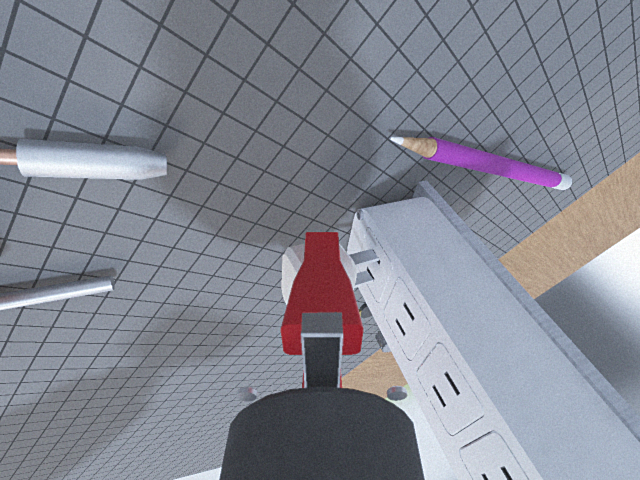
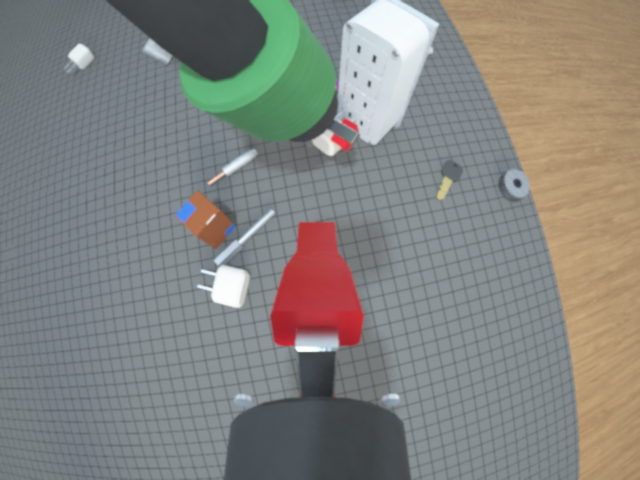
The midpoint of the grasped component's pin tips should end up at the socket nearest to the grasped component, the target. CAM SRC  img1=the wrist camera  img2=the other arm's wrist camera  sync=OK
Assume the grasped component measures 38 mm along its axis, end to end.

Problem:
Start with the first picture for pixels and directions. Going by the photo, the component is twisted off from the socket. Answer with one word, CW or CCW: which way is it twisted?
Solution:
CCW
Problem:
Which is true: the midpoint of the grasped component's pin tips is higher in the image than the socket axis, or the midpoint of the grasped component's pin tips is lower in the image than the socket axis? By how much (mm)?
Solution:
0 mm
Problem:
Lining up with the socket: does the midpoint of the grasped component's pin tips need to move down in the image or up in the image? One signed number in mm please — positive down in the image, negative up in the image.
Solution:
0
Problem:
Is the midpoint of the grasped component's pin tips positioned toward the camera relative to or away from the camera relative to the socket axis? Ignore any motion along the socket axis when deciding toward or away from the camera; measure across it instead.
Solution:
Toward
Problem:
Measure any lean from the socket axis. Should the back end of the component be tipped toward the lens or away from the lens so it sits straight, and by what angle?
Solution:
Away from the lens, 6°
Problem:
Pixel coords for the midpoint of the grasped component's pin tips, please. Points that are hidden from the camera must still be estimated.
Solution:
[372, 265]
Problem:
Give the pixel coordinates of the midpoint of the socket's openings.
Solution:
[373, 265]
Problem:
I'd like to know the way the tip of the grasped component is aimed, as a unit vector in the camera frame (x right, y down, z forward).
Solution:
[0.89, -0.19, 0.42]
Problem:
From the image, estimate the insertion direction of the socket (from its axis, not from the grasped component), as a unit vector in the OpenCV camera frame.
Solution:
[0.93, -0.20, 0.31]
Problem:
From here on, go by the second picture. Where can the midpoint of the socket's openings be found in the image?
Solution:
[355, 118]
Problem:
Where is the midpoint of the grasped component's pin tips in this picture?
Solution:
[350, 116]
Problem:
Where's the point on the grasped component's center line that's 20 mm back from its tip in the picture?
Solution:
[334, 129]
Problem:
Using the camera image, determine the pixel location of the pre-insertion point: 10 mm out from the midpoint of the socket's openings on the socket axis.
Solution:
[348, 126]
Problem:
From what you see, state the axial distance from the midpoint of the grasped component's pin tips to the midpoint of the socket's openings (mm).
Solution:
2
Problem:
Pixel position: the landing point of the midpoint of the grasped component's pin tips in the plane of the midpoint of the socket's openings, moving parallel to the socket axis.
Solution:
[352, 114]
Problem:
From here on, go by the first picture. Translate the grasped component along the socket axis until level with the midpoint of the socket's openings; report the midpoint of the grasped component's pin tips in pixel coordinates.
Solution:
[377, 264]
